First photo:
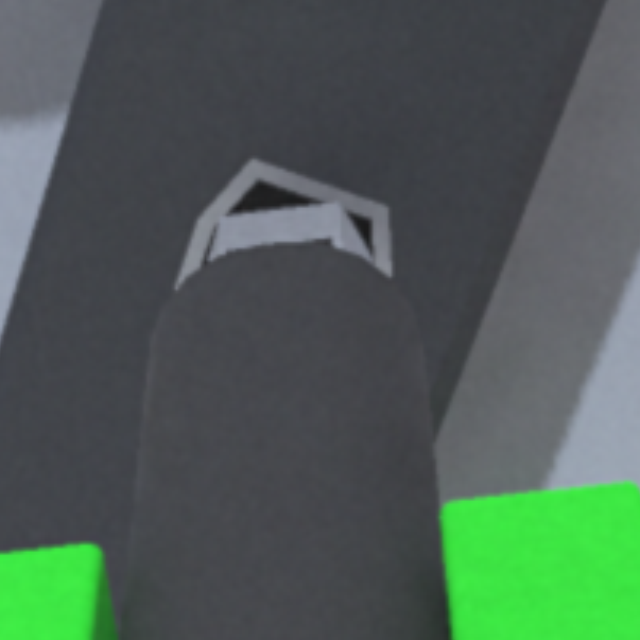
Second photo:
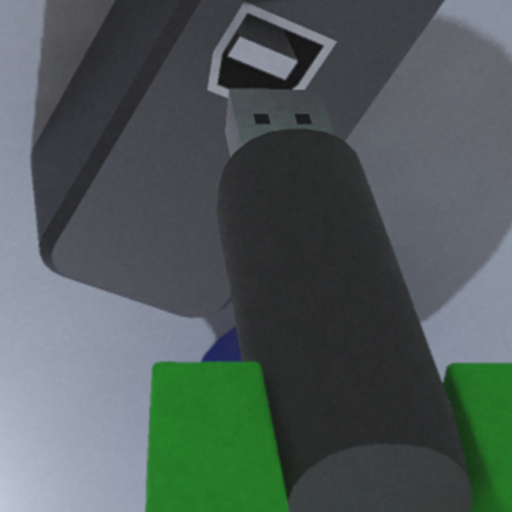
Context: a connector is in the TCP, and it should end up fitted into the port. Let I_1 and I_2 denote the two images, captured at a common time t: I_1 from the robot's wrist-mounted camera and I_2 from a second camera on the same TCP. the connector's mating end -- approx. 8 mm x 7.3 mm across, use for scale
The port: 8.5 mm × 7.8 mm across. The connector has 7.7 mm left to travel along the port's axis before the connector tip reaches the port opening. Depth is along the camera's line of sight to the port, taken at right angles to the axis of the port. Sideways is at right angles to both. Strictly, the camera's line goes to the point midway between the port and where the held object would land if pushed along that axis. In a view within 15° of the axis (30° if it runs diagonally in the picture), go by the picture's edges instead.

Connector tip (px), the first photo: (289, 281)
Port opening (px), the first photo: (289, 270)
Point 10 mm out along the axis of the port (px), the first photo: (271, 337)
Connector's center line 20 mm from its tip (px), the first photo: (290, 457)
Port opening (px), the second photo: (264, 62)
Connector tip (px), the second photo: (269, 124)
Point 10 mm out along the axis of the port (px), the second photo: (287, 119)
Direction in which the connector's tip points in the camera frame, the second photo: [0.00, -0.54, 0.84]
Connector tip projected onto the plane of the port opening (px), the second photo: (253, 80)
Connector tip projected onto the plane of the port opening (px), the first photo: (302, 232)
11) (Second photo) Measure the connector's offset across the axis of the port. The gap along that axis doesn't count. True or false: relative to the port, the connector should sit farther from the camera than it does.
False
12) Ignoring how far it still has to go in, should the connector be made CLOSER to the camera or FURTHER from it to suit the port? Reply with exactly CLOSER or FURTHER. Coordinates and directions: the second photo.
CLOSER
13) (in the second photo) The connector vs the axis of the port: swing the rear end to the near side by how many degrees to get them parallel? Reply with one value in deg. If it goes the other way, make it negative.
-4.7
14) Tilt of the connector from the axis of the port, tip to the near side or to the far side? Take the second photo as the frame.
Far side
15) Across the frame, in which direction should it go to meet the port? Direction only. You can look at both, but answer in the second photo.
right
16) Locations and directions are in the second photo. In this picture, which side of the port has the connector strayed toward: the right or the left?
It has strayed toward the left.
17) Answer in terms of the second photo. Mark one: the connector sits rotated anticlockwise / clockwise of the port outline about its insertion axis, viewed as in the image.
anticlockwise
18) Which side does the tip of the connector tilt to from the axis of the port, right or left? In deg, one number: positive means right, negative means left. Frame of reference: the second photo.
2.8
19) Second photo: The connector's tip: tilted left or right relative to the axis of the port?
Right
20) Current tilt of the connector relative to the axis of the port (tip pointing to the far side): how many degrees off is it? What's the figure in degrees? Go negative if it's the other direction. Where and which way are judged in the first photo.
-1.4
